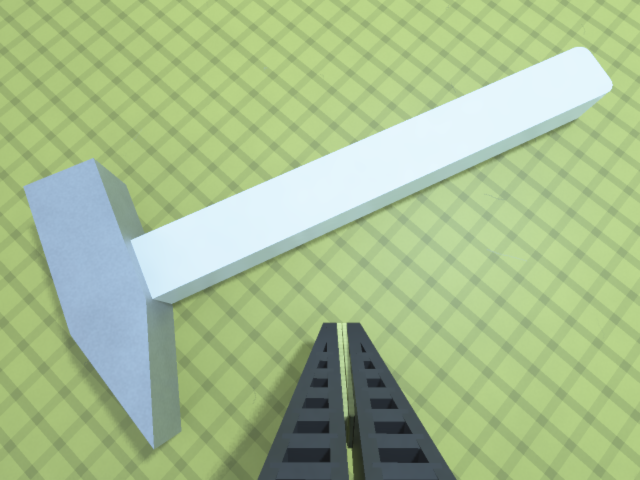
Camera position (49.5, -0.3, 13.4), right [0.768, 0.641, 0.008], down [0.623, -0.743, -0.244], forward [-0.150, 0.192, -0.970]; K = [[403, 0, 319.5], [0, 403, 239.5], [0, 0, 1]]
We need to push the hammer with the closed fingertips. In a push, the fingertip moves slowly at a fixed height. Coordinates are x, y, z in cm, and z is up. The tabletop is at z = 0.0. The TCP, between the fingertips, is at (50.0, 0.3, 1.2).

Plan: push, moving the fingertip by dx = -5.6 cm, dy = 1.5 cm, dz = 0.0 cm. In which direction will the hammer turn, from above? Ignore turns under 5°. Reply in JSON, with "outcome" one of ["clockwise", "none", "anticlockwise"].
{"outcome": "anticlockwise"}

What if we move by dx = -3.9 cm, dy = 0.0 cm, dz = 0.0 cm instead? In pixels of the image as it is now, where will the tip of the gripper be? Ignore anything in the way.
(242, 253)

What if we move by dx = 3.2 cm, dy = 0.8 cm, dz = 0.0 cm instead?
(445, 389)

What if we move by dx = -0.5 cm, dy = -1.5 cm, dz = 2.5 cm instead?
(288, 375)

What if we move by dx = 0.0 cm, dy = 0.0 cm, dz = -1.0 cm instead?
(339, 337)
